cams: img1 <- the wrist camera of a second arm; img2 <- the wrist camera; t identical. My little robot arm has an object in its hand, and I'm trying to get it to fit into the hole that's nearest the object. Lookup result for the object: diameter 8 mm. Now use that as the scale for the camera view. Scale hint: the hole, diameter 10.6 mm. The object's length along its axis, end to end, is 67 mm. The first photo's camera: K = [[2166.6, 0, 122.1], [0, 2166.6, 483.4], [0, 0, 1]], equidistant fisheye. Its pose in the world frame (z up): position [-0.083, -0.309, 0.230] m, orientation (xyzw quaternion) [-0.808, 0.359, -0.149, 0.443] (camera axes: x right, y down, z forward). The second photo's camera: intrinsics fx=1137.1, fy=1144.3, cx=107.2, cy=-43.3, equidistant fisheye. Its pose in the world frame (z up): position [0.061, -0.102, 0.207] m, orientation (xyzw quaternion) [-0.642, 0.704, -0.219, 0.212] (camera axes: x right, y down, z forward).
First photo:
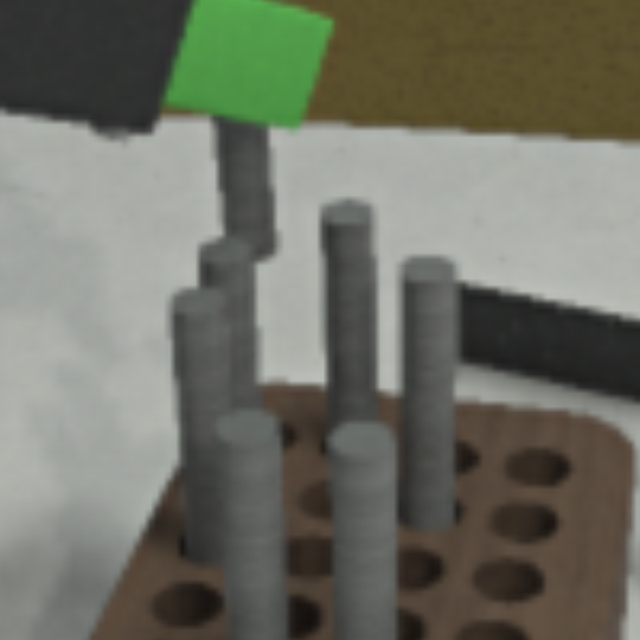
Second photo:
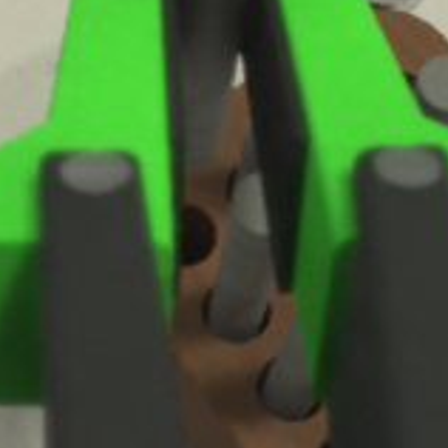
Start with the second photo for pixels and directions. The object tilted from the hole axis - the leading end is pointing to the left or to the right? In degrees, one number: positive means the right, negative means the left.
-1
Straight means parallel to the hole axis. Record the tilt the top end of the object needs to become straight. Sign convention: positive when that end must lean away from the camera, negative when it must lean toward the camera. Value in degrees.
2°
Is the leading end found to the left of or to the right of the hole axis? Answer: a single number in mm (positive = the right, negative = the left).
0
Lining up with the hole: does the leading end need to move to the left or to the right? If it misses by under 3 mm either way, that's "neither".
neither
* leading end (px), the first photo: (251, 250)
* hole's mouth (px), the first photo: (262, 437)
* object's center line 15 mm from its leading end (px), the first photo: (243, 161)
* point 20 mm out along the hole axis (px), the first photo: (257, 327)
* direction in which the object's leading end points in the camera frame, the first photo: [0.10, 0.80, 0.59]
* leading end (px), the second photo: (191, 139)
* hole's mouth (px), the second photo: (183, 235)
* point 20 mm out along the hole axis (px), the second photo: (189, 181)
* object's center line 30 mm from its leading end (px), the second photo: (206, 22)
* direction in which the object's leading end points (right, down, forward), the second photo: [0.01, 0.55, 0.84]
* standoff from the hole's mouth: 33 mm
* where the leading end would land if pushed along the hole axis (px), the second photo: (180, 235)
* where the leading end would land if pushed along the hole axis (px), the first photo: (260, 437)
